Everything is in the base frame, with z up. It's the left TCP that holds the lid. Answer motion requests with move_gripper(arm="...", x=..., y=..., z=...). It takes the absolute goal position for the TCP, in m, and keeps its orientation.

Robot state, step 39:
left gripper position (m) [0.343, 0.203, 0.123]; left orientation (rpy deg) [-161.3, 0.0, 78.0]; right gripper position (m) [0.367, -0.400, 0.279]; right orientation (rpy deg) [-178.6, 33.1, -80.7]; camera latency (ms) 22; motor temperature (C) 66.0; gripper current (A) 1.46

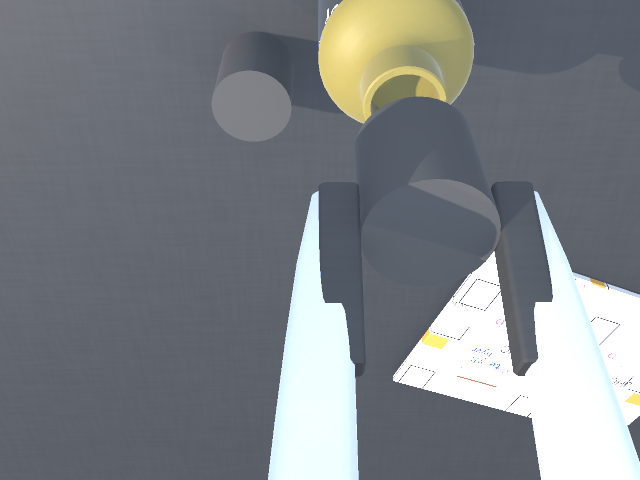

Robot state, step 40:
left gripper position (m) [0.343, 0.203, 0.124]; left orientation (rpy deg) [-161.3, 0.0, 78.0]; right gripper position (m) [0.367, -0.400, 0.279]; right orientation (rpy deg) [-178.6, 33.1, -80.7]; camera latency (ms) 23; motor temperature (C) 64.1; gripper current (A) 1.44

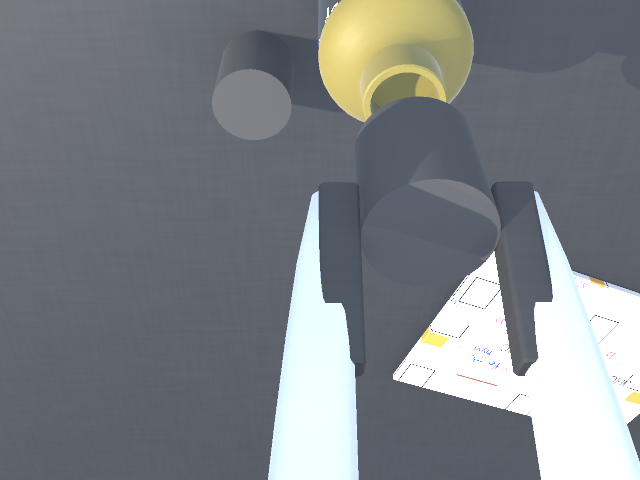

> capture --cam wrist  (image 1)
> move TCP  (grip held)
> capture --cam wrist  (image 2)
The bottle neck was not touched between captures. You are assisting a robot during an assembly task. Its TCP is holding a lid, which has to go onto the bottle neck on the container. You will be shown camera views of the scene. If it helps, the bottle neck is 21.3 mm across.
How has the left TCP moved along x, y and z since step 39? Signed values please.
[0.000, 0.000, 0.001]
